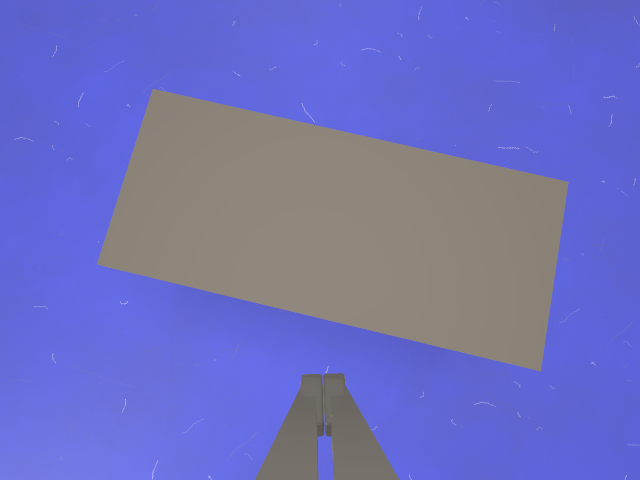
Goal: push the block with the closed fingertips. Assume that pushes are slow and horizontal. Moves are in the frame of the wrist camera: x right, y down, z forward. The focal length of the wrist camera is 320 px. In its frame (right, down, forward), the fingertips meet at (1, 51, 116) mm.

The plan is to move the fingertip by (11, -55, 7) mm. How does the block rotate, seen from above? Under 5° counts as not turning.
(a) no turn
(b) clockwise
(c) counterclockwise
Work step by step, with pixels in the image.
The push goes from (322, 379) to (351, 228).
In the image, it goes mostly up.
The center of mass is at (333, 234). Projected to the push's height, it's at (334, 229).
The push's line passes right of the center of mass.
Pushing up, right of the center of mass, turns it counterclockwise.
Answer: c

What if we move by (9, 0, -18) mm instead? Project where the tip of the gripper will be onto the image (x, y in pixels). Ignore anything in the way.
(351, 405)

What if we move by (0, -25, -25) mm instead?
(323, 331)

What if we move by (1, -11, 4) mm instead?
(324, 345)

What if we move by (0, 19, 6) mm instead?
(322, 422)

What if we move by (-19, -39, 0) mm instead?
(269, 271)

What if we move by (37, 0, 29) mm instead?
(403, 352)
